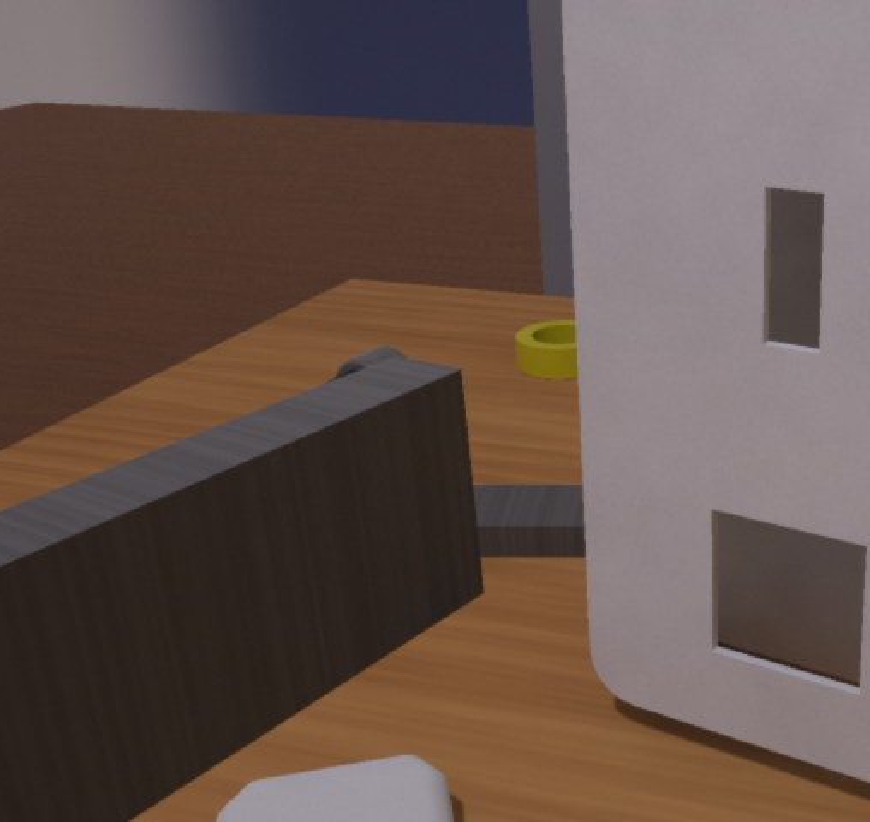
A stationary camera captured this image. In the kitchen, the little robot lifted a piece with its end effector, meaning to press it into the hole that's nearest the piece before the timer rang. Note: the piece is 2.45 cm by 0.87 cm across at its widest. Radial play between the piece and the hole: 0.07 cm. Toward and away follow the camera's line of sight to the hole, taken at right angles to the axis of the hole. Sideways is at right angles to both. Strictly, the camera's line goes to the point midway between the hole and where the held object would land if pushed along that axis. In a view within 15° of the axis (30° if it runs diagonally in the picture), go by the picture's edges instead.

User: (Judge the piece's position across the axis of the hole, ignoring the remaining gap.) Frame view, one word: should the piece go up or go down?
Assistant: up

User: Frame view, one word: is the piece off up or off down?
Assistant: down

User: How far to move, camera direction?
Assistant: 1.3 mm away from the camera.

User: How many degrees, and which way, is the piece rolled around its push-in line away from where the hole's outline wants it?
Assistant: 1.5° counterclockwise.

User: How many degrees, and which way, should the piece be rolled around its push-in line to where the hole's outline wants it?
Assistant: 1.5° clockwise.

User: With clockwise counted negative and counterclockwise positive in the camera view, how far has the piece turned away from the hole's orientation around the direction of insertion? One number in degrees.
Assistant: +1.5°

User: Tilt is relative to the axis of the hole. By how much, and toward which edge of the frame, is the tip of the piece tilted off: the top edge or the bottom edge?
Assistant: 1.7° toward the bottom edge

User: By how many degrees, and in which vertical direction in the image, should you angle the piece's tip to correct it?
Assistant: 1.7° up

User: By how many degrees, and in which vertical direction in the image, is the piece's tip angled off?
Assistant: 1.7° down

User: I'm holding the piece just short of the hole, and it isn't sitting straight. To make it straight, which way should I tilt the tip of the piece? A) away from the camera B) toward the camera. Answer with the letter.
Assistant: A

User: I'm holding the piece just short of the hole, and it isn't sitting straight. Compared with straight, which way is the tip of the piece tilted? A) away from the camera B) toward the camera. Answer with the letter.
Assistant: B
